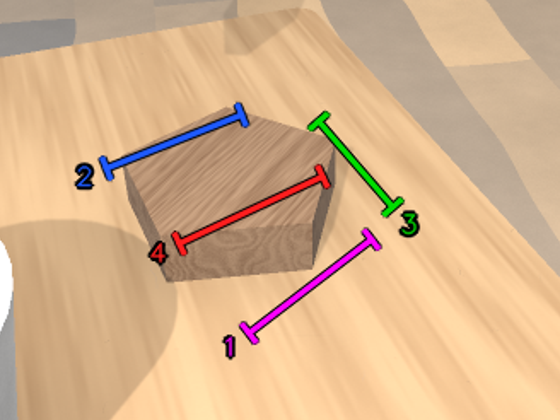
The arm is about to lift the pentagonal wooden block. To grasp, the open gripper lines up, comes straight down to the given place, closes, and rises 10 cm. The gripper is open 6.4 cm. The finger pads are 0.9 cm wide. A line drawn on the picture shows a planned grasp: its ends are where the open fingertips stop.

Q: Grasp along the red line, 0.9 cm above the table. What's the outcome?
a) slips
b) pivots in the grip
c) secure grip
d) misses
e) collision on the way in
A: e
